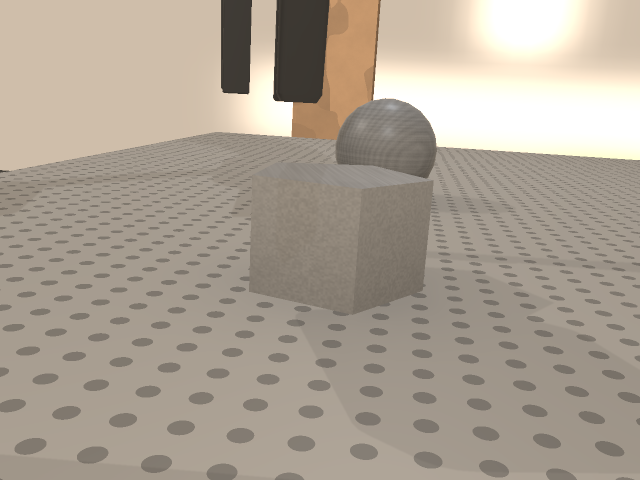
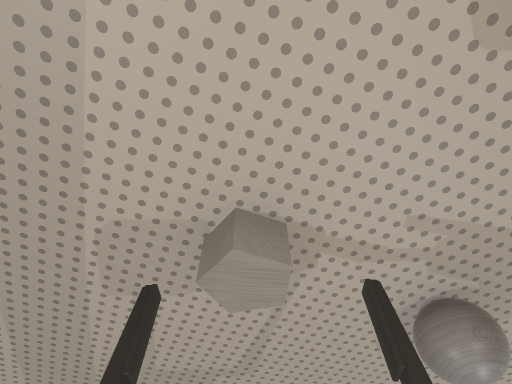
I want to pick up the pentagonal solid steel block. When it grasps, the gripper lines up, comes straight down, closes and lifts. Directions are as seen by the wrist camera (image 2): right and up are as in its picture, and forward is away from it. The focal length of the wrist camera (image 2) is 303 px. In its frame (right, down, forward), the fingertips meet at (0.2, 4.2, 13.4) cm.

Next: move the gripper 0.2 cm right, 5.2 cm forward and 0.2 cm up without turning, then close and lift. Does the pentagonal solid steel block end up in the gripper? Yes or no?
Yes

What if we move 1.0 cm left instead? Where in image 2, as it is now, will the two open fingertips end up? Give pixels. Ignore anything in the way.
(137, 290) and (340, 285)

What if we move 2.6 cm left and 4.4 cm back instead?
(27, 337) and (327, 330)

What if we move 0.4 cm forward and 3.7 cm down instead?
(162, 369) and (359, 364)

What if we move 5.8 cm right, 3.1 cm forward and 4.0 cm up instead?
(284, 199) and (449, 194)

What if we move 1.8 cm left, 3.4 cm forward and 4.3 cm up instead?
(146, 193) and (307, 188)

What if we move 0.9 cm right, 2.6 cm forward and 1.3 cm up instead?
(192, 248) and (362, 244)
